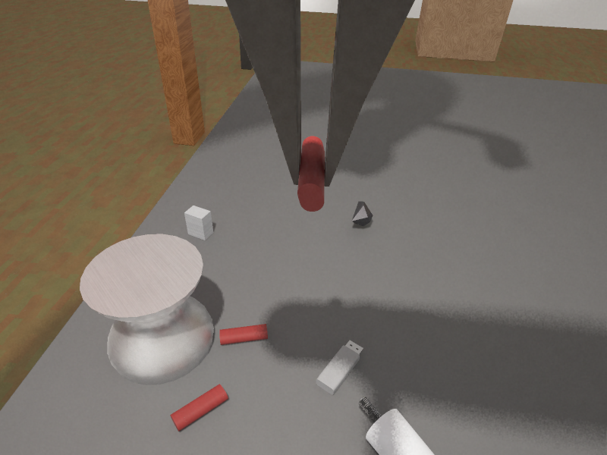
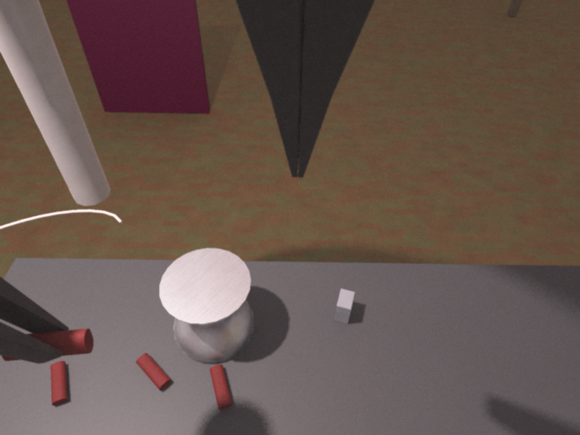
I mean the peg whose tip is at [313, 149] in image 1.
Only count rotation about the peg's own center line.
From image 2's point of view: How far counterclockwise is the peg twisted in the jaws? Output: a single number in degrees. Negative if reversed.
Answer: -15

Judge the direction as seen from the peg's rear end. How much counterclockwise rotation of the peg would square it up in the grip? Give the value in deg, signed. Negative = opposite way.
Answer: -15

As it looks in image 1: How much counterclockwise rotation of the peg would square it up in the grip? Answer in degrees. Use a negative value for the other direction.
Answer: -15
